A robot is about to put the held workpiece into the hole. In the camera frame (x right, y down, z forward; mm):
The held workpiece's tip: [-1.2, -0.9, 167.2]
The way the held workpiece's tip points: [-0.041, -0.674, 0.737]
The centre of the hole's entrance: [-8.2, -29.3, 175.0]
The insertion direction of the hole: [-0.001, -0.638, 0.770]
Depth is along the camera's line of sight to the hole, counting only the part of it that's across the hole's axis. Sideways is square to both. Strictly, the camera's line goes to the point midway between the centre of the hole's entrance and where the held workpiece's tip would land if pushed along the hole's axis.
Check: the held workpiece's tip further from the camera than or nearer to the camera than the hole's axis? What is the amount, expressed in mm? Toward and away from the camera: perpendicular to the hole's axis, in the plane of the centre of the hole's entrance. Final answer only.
16.5 mm further
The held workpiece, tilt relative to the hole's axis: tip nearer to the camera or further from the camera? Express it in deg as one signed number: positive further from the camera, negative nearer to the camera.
-2.7
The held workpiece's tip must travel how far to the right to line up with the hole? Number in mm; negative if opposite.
-7.8
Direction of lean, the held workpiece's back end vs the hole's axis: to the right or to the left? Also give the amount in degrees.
2.4° right
